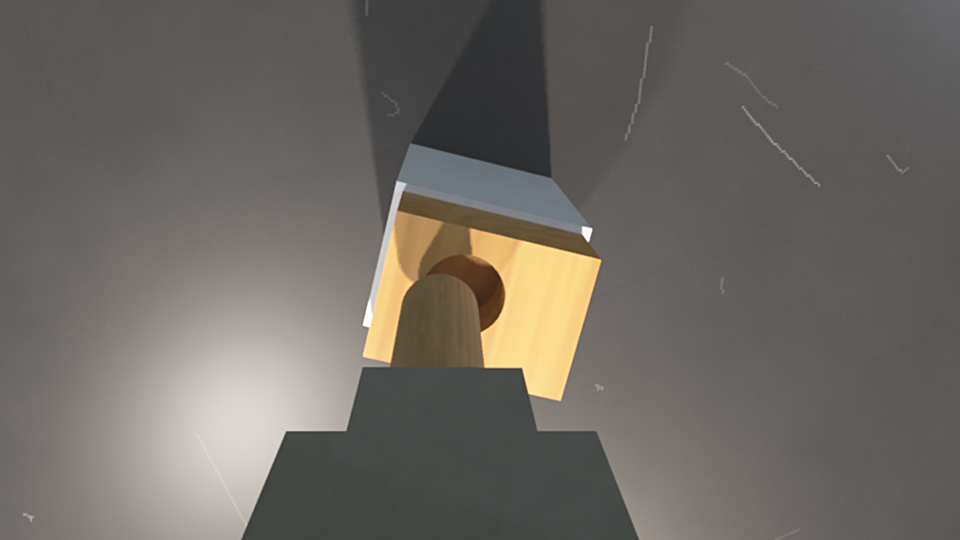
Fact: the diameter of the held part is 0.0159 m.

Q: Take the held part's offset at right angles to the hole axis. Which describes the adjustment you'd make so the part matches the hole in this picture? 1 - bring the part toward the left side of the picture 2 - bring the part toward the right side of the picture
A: 2
